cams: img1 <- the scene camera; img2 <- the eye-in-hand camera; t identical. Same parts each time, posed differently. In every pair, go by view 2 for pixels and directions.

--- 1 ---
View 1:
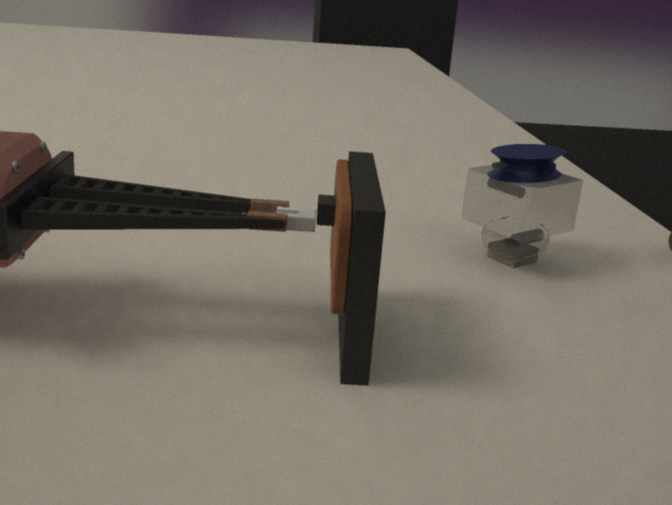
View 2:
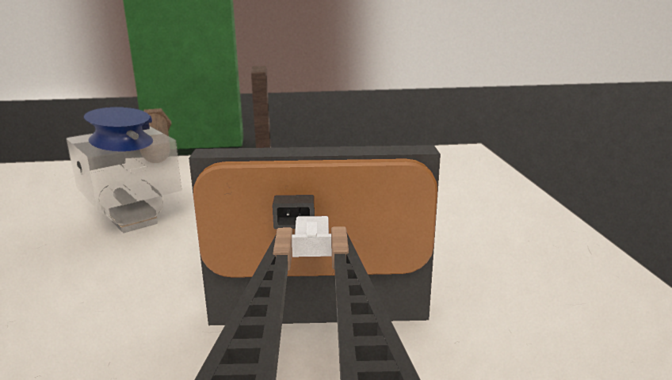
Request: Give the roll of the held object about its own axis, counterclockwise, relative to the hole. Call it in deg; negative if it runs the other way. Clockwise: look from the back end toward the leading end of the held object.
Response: -0.2
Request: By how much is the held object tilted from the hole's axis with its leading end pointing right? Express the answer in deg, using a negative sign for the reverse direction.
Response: 0.0

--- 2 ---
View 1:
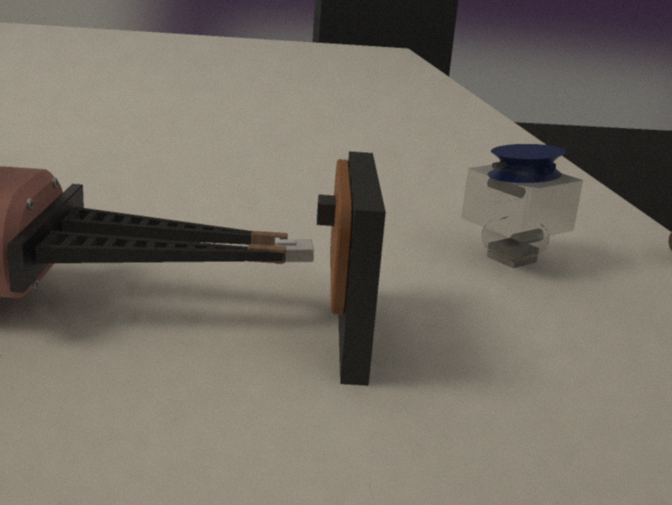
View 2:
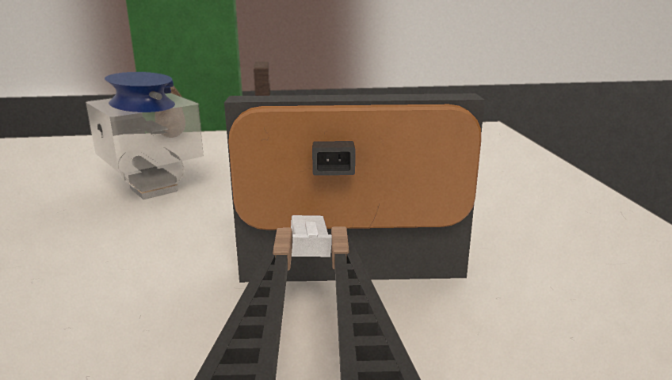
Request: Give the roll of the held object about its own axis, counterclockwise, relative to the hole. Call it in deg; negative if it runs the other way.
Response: -5.6
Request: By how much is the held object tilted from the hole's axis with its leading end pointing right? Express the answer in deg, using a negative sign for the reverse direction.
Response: -6.8

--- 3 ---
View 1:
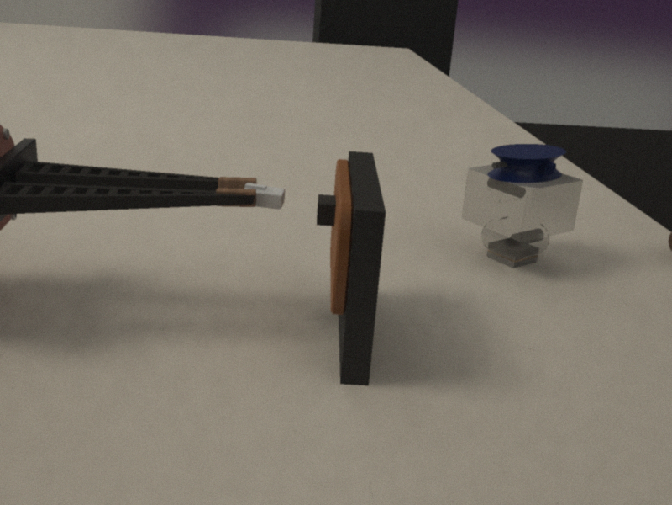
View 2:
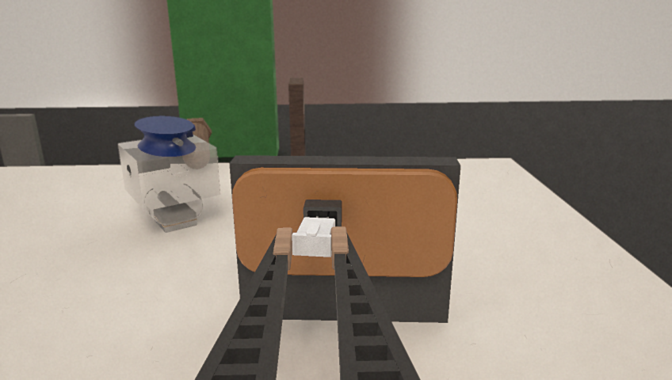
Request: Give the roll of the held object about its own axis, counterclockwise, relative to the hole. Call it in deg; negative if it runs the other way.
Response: 0.0
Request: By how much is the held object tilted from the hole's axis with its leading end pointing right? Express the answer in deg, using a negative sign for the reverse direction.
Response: +5.0

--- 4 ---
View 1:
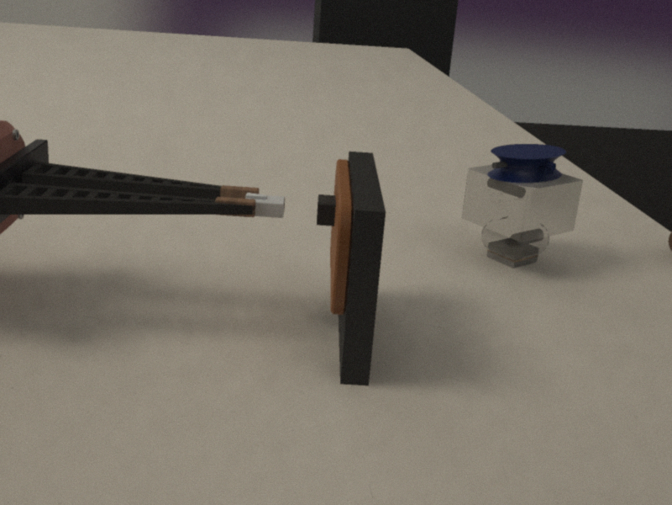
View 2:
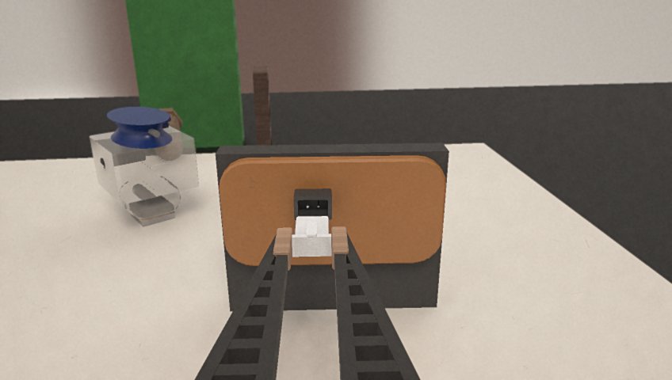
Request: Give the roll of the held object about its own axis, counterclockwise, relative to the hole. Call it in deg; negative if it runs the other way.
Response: 0.0
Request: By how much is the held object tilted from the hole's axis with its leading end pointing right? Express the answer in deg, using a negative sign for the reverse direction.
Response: 0.0

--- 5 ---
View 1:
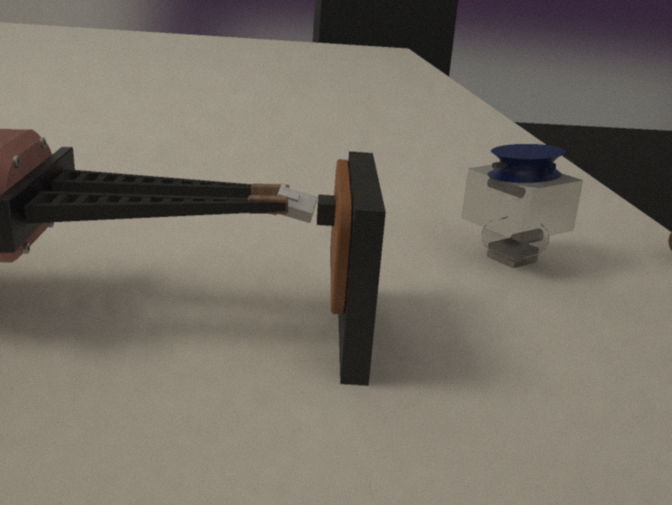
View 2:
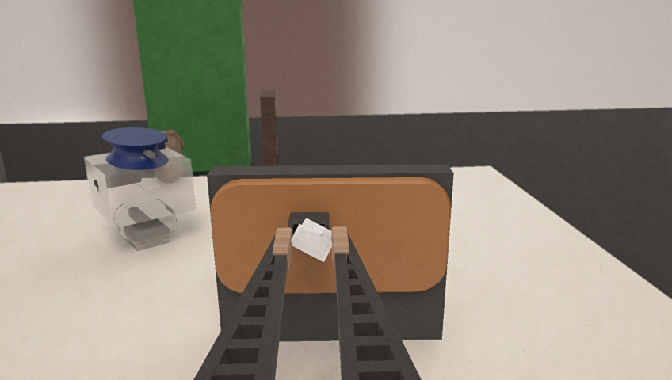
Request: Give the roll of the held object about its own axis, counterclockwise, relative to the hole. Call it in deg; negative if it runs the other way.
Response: -27.5
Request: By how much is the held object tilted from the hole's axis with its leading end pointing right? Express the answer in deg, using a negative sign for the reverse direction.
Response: +4.7
